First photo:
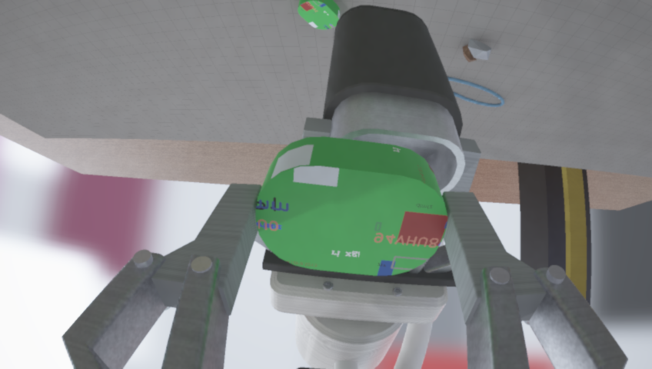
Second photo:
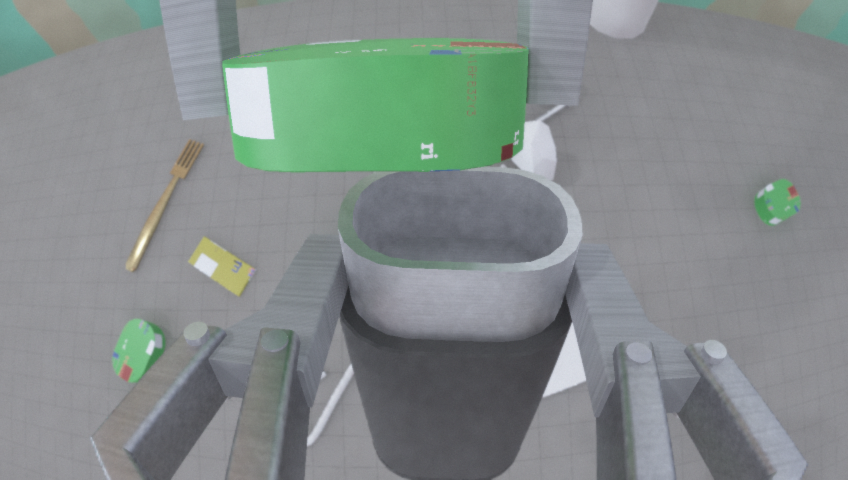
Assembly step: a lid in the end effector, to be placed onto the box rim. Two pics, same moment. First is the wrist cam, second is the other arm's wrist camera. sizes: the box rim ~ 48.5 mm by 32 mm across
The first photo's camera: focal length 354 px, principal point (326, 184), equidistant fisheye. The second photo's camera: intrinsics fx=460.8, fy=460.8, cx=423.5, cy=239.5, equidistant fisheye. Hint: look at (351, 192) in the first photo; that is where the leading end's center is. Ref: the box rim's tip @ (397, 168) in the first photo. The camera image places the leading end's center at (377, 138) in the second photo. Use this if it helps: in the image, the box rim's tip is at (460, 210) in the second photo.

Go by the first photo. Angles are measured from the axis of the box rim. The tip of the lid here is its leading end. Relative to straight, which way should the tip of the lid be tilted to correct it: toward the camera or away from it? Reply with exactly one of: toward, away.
toward
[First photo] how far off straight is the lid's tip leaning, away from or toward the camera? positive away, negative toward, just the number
+14.2°
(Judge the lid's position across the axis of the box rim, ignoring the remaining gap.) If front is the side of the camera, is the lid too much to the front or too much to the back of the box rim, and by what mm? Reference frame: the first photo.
Too much to the front, 5.0 mm.
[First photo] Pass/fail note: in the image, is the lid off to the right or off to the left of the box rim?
Off to the left
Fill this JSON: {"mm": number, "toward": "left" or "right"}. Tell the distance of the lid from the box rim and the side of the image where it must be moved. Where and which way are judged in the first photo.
{"mm": 15.0, "toward": "right"}
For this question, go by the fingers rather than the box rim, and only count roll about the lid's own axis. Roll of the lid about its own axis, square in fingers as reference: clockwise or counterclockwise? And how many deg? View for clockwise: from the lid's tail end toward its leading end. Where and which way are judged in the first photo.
5.2 degrees clockwise
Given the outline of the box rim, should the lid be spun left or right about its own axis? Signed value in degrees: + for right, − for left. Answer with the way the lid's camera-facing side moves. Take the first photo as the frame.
0.6
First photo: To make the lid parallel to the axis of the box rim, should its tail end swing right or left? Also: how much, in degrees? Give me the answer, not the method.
2.1 degrees left
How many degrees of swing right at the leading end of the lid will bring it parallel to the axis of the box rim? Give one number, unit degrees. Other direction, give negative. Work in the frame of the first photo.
2.1
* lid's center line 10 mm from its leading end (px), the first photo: (351, 212)
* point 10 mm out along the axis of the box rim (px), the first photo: (398, 189)
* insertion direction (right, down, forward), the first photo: [0.08, -0.74, 0.67]
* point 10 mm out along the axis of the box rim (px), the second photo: (462, 168)
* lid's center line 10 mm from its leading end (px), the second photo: (374, 84)
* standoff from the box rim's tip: 15.1 mm
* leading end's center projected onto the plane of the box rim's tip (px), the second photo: (382, 202)
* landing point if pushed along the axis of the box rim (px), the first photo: (353, 158)
